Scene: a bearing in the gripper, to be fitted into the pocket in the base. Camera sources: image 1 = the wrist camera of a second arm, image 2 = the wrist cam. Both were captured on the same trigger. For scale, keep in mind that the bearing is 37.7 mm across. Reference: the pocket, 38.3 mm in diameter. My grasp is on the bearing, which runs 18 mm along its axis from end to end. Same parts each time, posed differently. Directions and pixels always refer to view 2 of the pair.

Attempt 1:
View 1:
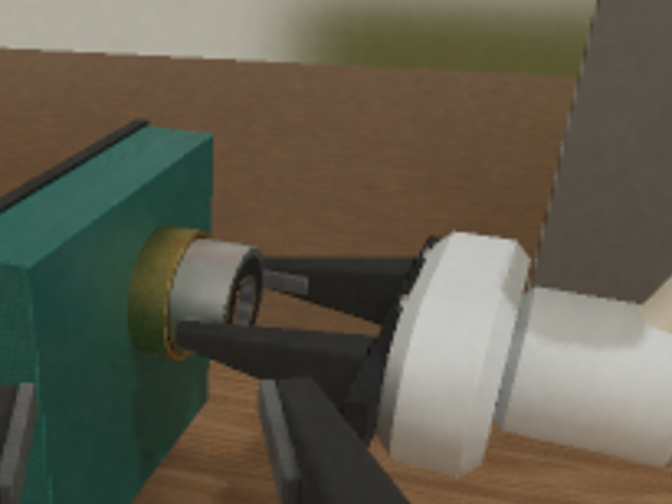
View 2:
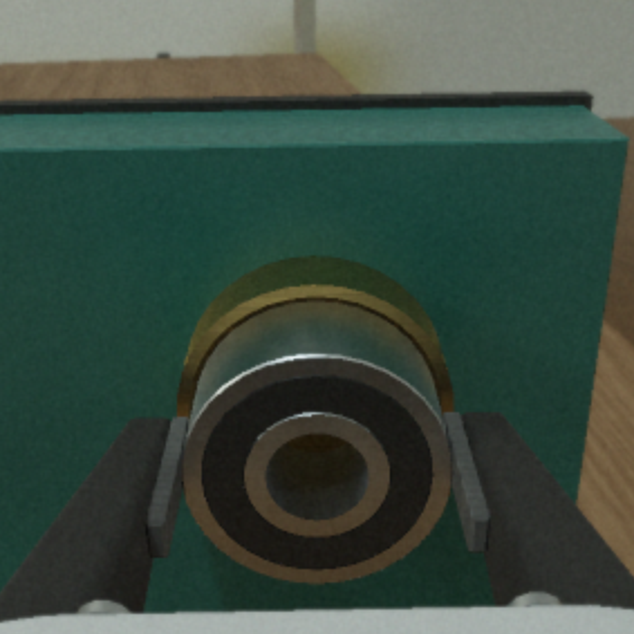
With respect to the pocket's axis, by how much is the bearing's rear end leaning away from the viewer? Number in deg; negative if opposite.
0
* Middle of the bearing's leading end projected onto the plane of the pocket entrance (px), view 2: (316, 413)
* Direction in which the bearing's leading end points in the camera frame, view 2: [-0.01, -0.47, 0.88]

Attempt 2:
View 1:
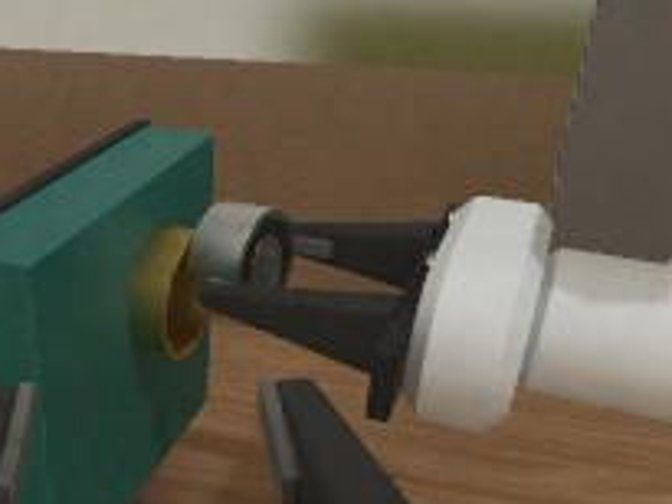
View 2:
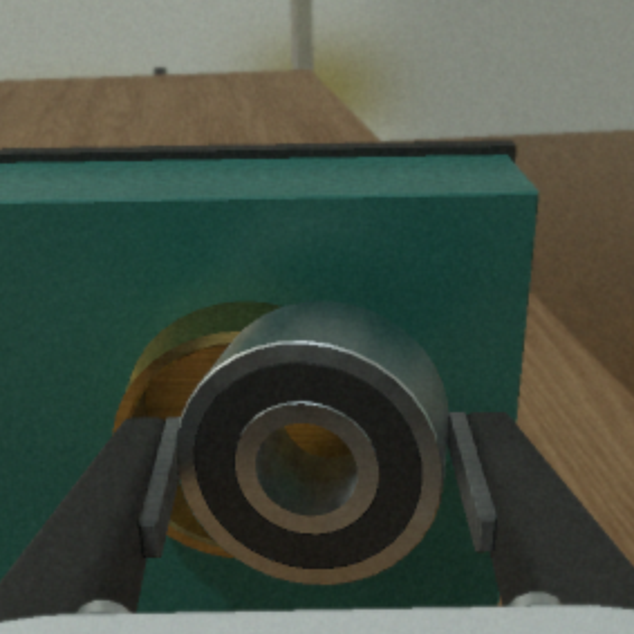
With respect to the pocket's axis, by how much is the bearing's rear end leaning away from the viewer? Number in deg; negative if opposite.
-4
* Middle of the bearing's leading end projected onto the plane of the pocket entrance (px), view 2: (326, 405)
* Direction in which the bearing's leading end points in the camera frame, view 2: [0.17, -0.38, 0.91]
